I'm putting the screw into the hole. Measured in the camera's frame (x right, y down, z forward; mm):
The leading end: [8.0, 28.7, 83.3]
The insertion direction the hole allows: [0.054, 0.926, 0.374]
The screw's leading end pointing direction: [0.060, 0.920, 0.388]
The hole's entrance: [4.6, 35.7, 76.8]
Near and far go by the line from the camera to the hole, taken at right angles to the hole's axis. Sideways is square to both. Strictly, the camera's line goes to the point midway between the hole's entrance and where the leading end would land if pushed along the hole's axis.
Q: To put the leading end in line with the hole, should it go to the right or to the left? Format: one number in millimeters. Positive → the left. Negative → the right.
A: +3.3
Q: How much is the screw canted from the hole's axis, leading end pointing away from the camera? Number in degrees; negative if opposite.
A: +1
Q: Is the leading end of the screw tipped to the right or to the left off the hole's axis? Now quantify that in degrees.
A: 0 degrees
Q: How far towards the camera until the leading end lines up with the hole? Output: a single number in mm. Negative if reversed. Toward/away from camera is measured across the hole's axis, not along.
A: +8.7
